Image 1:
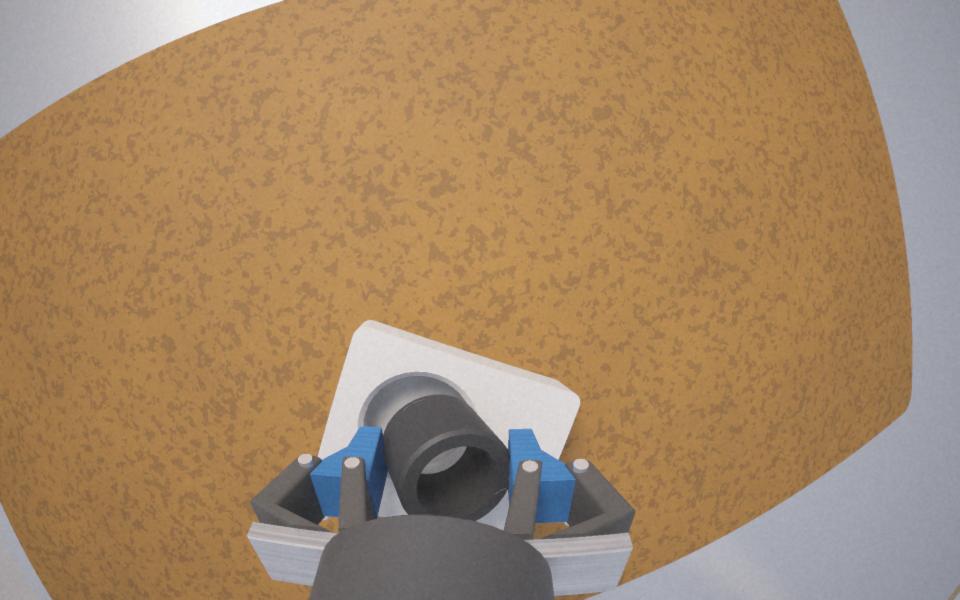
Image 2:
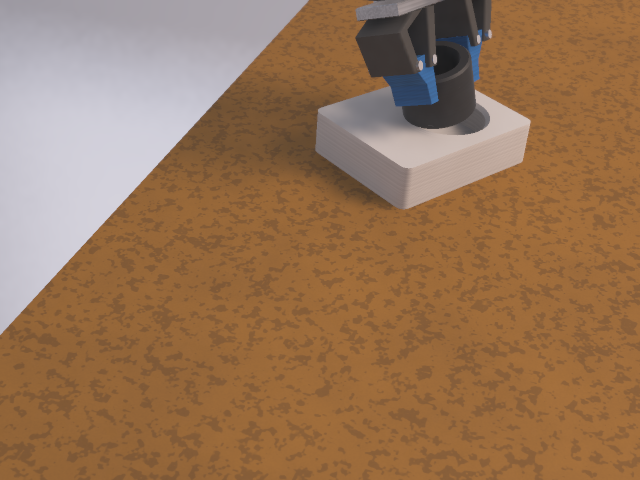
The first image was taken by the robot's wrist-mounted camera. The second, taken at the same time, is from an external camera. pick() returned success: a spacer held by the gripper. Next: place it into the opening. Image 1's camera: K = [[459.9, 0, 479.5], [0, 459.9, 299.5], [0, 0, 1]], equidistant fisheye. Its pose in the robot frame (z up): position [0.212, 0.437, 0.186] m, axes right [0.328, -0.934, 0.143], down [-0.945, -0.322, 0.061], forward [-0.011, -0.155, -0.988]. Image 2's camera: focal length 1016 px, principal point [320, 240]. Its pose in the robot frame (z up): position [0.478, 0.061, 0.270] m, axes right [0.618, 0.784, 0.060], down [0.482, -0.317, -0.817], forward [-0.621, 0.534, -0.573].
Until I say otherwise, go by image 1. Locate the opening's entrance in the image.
[418, 431]

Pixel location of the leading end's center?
[433, 442]

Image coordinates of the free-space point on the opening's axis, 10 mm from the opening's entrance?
[419, 440]

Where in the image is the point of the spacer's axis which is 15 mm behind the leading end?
[445, 463]

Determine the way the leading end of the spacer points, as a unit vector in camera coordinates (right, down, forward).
[-0.37, -0.20, 0.91]

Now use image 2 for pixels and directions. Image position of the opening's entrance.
[446, 113]

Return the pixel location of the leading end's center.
[439, 106]

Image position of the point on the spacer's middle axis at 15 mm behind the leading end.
[435, 82]

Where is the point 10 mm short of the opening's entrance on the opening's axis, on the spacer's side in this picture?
[449, 96]

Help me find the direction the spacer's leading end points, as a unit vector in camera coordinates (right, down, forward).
[0.19, 0.73, 0.66]

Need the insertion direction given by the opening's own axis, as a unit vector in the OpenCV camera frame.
[-0.06, 0.82, 0.57]

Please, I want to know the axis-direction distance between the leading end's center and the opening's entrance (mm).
5.3 mm

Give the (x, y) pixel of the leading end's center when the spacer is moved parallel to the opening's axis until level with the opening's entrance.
[437, 115]

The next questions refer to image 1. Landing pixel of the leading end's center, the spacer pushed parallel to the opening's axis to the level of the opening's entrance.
[432, 437]

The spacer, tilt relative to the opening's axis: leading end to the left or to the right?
left

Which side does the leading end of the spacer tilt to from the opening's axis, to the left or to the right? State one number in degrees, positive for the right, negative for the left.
-13

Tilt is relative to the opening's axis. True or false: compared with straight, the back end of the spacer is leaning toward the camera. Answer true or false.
false

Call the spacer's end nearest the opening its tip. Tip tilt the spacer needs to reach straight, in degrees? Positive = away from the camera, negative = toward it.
+9°

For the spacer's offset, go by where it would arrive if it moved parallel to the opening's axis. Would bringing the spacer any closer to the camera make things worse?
No

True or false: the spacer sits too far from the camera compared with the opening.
True
